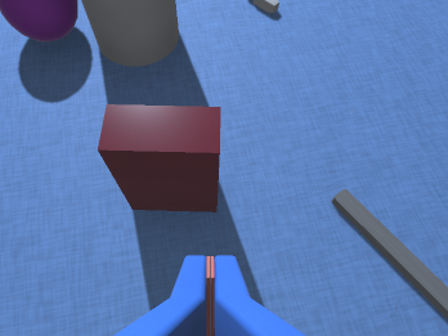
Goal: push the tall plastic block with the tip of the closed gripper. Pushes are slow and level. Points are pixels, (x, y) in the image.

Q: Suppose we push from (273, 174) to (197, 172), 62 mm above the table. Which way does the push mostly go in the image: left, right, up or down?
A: left

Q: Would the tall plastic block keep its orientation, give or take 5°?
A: No
